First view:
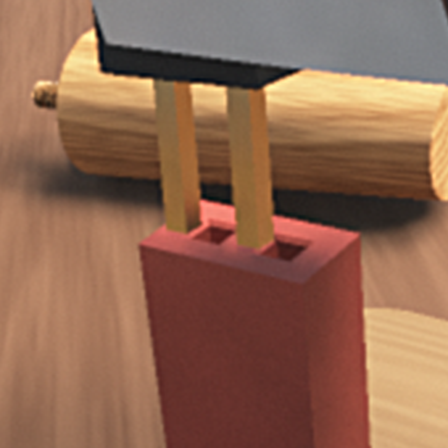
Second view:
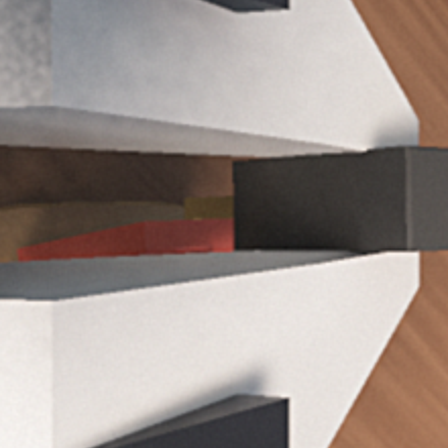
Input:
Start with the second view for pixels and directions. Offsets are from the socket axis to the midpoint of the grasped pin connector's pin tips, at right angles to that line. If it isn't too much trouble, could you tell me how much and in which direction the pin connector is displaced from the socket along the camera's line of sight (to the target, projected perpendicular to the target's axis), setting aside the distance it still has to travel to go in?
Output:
1 mm toward the camera
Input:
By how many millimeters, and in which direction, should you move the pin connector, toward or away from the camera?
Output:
1 mm away from the camera
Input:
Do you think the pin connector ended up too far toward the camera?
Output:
Yes
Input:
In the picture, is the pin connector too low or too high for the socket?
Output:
It's too high in the picture.
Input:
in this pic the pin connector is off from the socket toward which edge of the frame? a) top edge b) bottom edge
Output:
a
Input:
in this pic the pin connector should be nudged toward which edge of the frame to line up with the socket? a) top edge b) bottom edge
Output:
b
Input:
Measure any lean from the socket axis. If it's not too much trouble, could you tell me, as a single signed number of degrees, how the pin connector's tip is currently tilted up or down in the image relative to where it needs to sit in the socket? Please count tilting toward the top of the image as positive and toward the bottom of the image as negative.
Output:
+5.1°
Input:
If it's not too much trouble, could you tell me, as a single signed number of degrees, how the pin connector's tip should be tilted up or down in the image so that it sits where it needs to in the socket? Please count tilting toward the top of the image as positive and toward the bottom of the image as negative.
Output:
-5.1°
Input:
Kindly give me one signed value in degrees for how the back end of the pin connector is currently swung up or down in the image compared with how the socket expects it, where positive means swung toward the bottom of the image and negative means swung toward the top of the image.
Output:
+5.1°
